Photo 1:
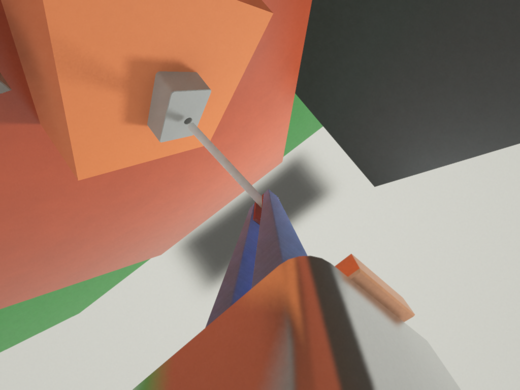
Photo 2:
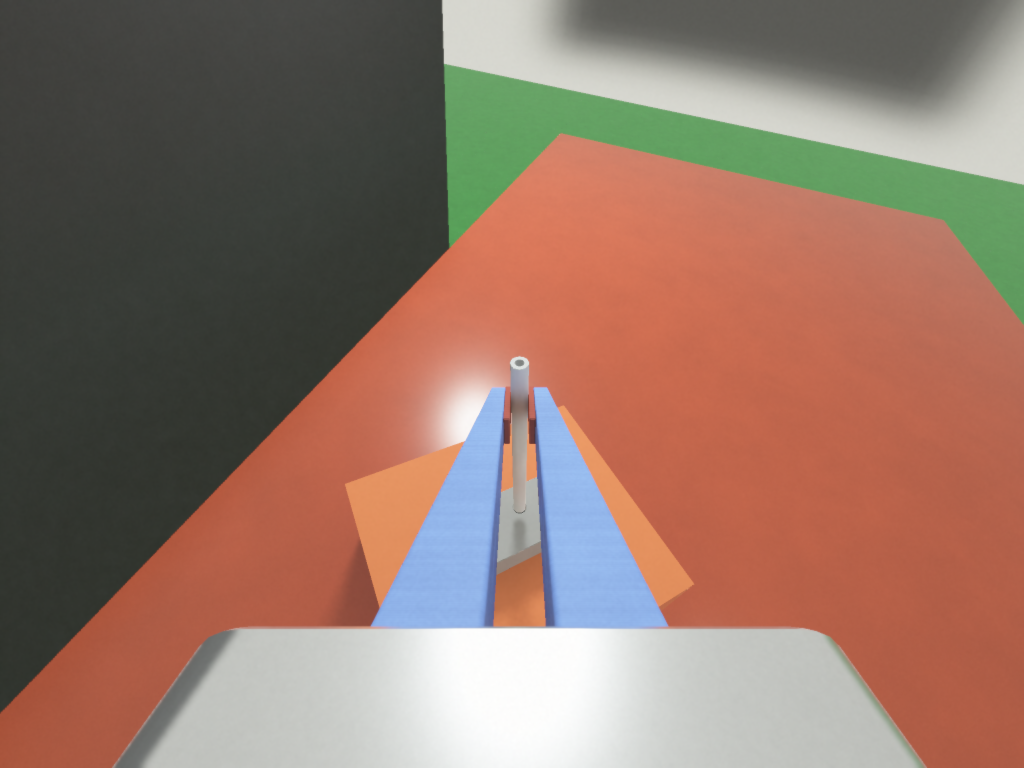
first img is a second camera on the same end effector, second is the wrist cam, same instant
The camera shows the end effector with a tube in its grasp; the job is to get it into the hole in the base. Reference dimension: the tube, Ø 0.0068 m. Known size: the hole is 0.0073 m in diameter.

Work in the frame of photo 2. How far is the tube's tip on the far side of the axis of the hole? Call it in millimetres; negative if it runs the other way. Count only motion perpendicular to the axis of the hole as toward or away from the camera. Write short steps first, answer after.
Photo 2: leading end at [519, 506], hole at [519, 507]
Photo 1: leading end at [190, 125], hole at [188, 121]
Let g be the gap along the axis, d the offset away from photo 2's camera, and s the offset to the right in photo 2
s ≈ -0.1 mm
In photo 2 it looks 0.1 mm out along the axis: 0.45 g + 0.89 d = 0.1
In photo 1 it looks 4.0 mm out along the axis: 0.85 g + 0.52 d + 0.1 s = 4.0
Solving: g = 6.7 mm, d = -3.3 mm
Answer: -3.3
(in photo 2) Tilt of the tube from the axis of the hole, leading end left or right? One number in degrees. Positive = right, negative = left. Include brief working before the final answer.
Leading end at [519, 506]
50 mm back along its center line: [519, 457]
If it were straight, that would be at [529, 457]
The difference has a component of 10.0 px left
At about 2.14 px/mm, that's 10.0 / 2.14 = 4.7 mm
Its rear end leans asin(4.7 / 50) = 5° that way, so its leading end points right
Answer: 5
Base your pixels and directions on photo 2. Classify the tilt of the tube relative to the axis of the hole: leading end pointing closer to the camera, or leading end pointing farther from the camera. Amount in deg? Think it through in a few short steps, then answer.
If it were straight, the tube would be seen about 27° from end-on
It's seen about 26° from end-on
Its rear end leans 27 - 26 = 1° closer to the camera, so its leading end points farther from the camera
Answer: farther, 1°
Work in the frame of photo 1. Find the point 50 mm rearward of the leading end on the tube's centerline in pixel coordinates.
[229, 168]
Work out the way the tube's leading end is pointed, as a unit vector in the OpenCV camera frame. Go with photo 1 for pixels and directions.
[-0.68, -0.72, 0.14]
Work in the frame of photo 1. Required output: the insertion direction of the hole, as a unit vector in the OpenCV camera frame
[-0.61, -0.79, 0.10]
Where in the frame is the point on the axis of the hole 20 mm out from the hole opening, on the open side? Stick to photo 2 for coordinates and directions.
[523, 490]
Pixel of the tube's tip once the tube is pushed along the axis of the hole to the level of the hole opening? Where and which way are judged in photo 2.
[518, 512]
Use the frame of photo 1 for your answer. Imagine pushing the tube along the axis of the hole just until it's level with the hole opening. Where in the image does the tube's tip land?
[186, 119]
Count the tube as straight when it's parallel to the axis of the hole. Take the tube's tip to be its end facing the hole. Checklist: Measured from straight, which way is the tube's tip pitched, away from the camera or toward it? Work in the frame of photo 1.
The tip is pitched 2° away from the camera.
